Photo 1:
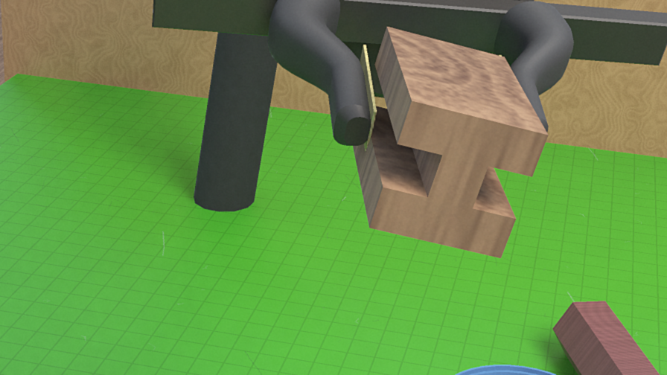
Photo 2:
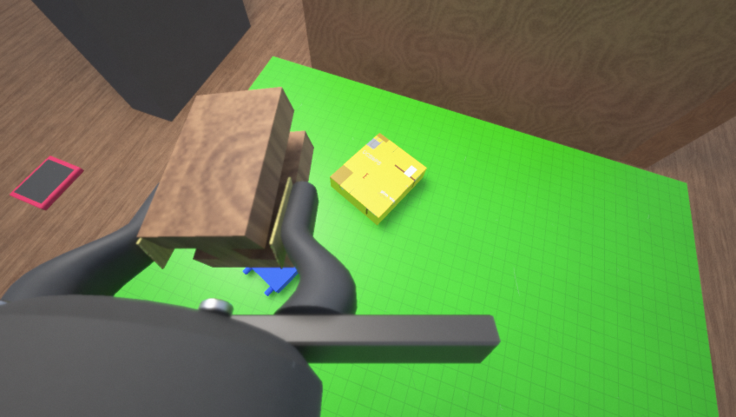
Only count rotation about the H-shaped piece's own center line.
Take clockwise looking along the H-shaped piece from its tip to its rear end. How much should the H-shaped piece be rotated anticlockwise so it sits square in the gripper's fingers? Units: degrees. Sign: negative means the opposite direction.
9
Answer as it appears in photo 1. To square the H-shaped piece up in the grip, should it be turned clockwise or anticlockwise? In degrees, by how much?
9° anticlockwise
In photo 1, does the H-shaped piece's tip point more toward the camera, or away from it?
toward
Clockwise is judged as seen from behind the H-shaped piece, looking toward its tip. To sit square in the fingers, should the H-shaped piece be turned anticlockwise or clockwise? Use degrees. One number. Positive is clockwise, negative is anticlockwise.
9
